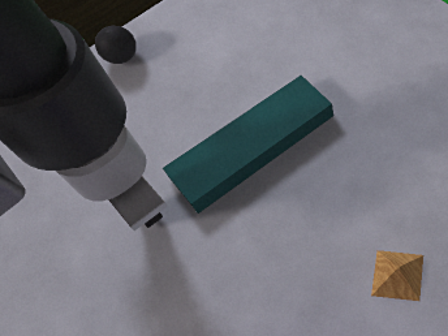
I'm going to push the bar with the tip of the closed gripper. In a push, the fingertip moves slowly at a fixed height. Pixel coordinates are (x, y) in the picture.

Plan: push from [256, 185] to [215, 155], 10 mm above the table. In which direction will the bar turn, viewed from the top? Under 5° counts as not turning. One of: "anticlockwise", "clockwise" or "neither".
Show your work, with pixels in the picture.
In the picture, it goes mostly left.
The center of mass is at [252, 140].
The push's line passes below the center of mass.
Pushing left, below the center of mass, turns it clockwise.
Answer: clockwise
